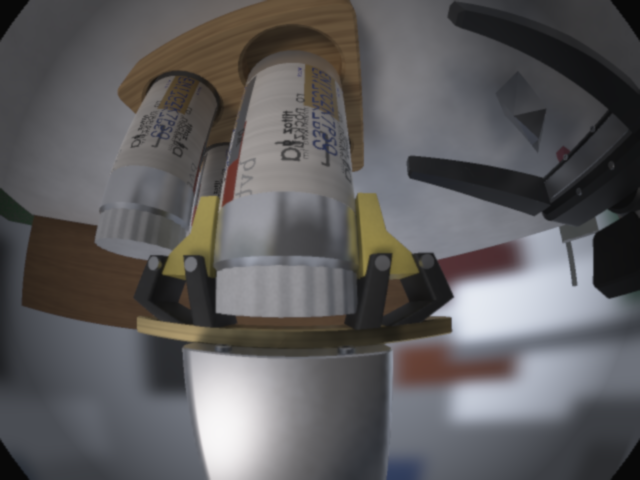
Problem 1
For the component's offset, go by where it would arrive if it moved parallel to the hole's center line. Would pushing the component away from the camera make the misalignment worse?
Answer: Yes
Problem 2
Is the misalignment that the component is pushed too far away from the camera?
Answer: Yes
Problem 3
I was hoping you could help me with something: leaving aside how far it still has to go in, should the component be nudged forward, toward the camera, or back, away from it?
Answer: forward
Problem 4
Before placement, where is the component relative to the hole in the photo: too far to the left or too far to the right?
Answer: It's too far to the right.
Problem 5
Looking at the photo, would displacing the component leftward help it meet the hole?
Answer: Yes
